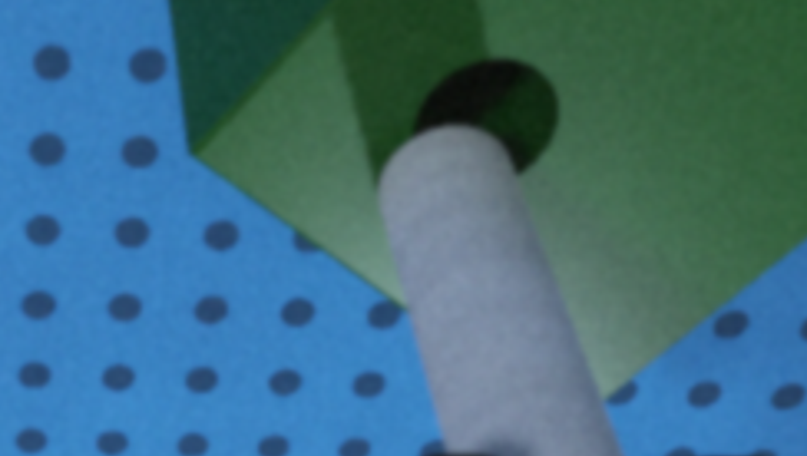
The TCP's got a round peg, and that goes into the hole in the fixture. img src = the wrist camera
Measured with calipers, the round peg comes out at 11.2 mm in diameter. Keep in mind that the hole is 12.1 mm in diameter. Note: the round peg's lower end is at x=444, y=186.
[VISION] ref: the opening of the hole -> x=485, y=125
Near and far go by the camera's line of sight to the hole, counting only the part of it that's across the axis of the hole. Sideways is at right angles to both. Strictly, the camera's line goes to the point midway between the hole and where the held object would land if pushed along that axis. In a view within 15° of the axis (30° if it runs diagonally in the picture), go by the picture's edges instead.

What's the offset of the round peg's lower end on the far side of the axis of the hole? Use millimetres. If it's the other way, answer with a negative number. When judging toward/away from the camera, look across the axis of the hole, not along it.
3.3
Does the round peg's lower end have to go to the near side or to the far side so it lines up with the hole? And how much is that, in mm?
near side, 3.3 mm
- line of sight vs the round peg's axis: 33 degrees
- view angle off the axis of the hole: 32 degrees
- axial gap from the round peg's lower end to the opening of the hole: 1.3 mm
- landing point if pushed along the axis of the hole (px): x=442, y=178
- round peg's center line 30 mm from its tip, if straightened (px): x=514, y=399
